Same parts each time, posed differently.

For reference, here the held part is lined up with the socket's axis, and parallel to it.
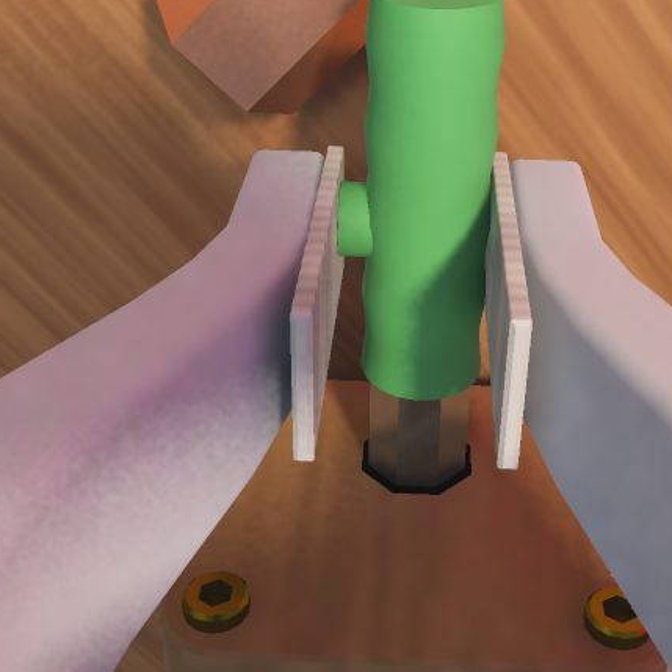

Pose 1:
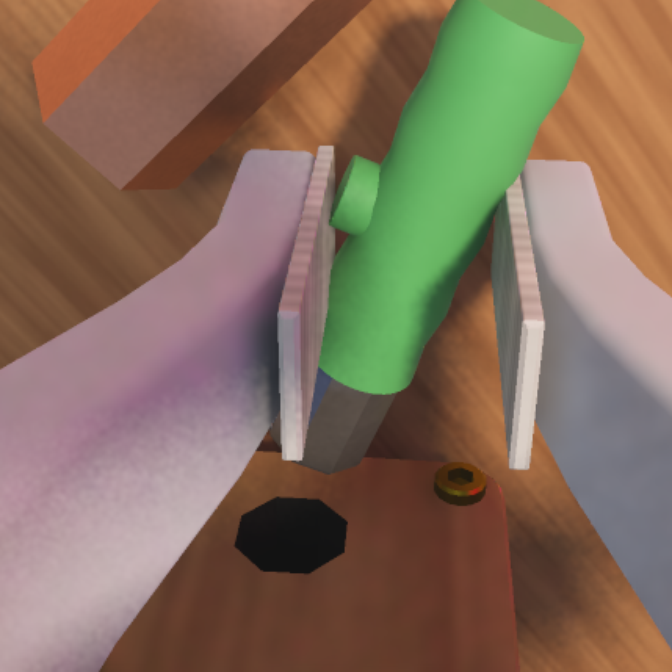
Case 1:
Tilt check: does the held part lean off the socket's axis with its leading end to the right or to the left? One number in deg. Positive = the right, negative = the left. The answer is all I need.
-20.1
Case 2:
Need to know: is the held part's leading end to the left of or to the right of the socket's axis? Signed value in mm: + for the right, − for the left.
2.5
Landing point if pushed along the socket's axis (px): [313, 511]

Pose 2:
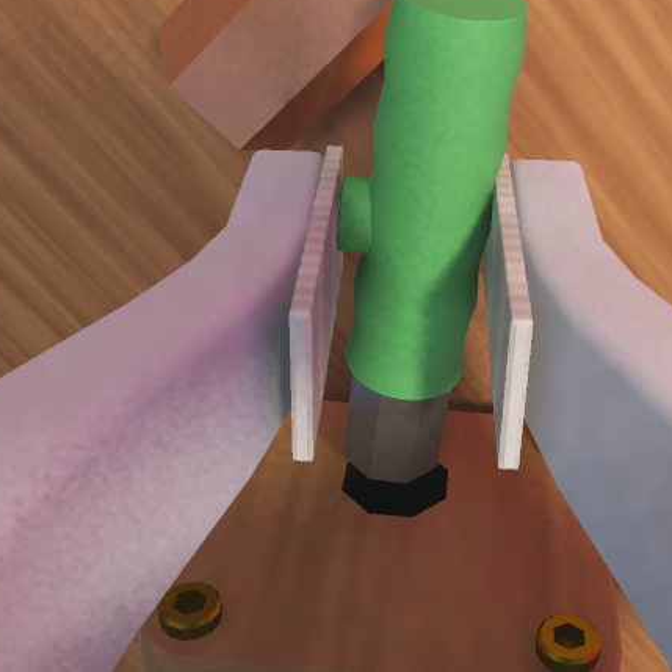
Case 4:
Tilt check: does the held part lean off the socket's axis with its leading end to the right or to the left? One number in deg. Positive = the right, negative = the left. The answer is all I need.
-5.7
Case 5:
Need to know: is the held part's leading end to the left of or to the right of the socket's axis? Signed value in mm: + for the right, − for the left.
-0.7
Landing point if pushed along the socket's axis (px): [389, 494]

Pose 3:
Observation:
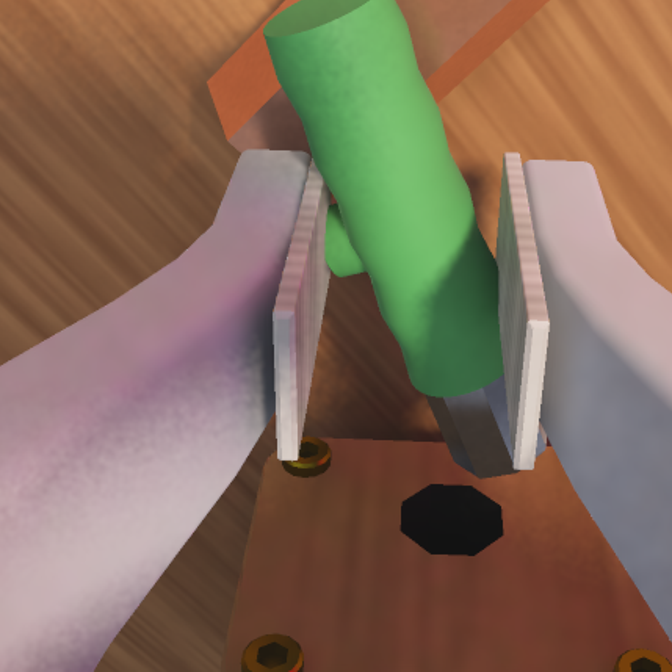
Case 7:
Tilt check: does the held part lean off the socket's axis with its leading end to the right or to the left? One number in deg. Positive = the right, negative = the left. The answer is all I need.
21.8
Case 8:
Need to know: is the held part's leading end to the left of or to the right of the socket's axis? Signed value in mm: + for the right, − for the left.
5.3
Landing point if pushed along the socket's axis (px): [494, 536]

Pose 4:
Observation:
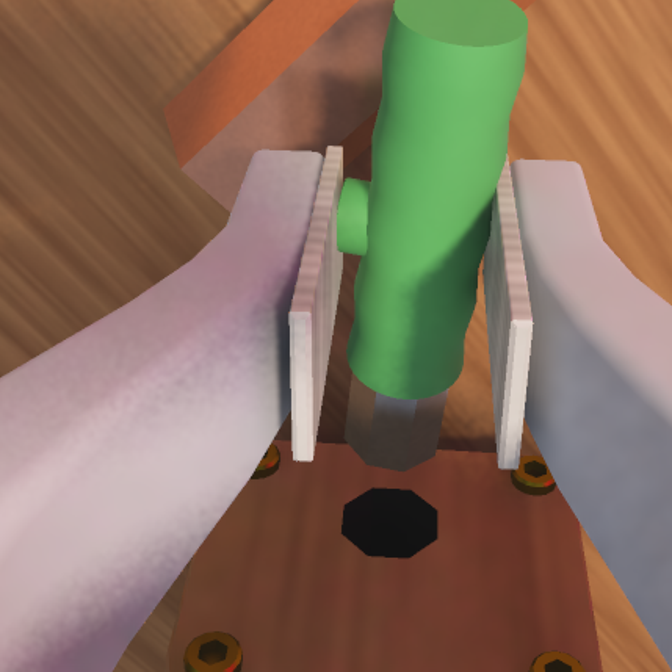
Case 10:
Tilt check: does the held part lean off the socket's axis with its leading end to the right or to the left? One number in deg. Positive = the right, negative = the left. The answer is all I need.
-4.1
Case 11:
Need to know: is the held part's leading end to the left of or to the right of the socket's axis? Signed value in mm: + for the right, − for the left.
-0.4
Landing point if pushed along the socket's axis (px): [385, 547]

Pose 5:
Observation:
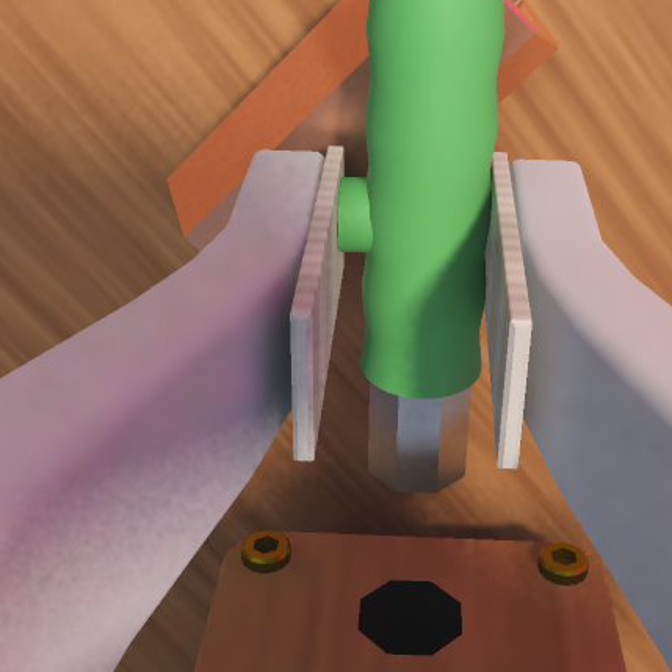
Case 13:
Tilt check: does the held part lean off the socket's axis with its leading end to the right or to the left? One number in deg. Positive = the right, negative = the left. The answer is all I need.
0.0
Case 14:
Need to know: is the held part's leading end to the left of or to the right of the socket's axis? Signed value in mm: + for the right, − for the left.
0.0
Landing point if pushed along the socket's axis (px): [410, 614]

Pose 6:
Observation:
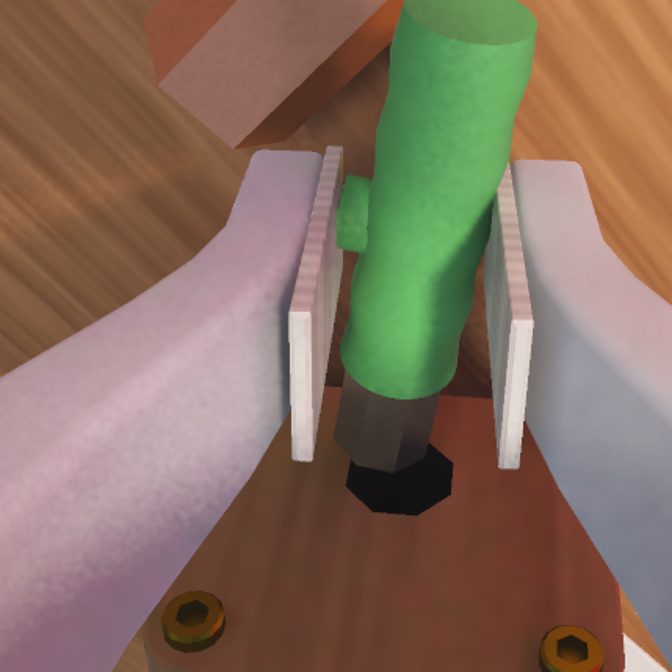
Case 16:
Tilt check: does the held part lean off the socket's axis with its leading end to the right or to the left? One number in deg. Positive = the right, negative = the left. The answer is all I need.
-8.4
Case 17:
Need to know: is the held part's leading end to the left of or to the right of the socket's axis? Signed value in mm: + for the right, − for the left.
-2.3
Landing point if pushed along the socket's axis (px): [381, 466]
